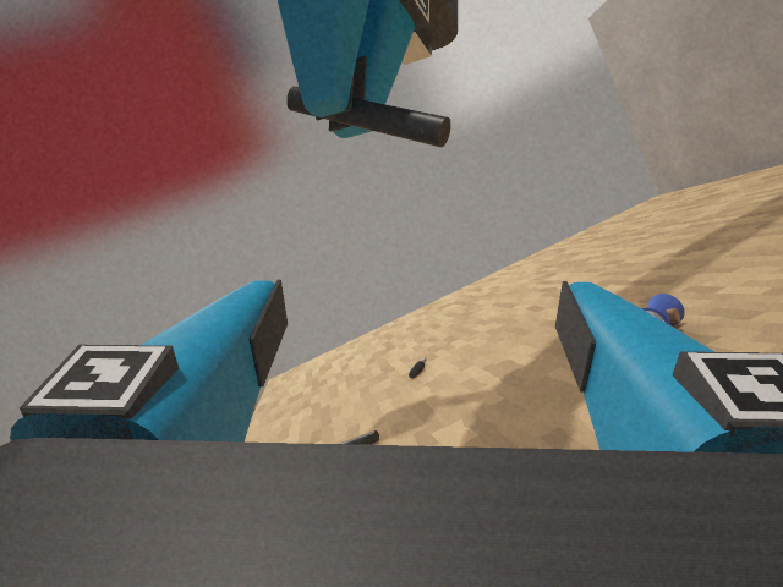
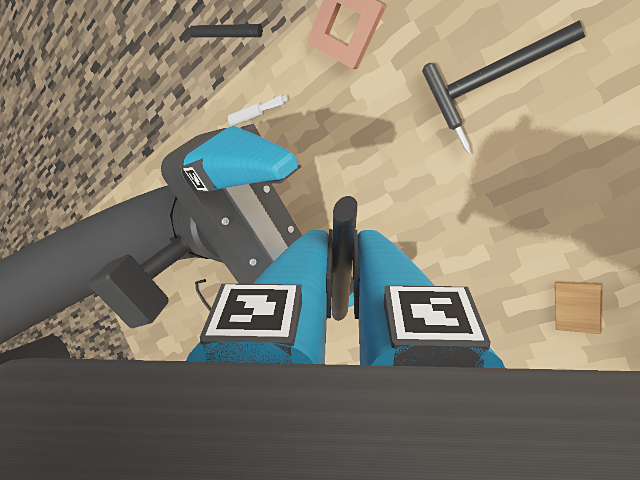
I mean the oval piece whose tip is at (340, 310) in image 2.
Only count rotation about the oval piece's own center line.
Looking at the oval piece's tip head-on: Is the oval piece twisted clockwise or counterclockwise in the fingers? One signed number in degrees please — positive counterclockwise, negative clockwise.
20
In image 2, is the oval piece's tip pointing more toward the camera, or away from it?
Away
